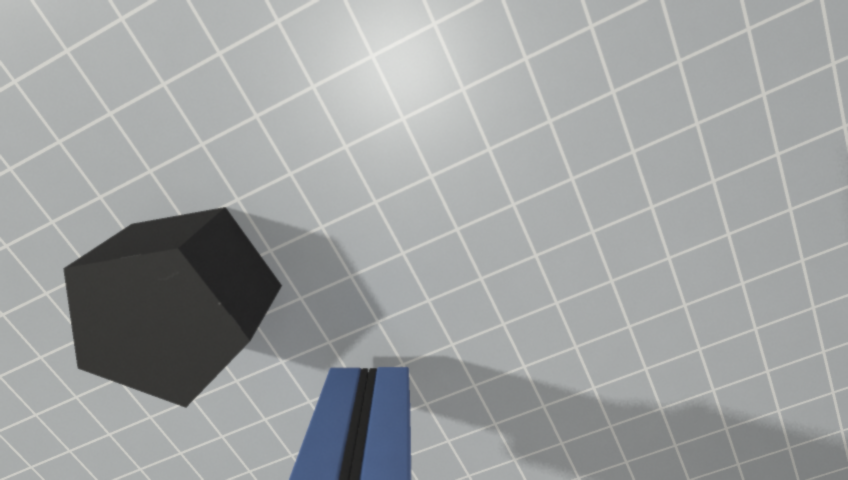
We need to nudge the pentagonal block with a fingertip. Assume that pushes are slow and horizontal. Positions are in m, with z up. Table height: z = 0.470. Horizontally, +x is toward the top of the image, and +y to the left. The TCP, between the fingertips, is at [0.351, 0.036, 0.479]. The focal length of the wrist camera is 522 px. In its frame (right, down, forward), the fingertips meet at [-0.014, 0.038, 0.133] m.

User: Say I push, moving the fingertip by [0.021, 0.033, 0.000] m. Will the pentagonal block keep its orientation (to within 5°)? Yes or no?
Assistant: Yes
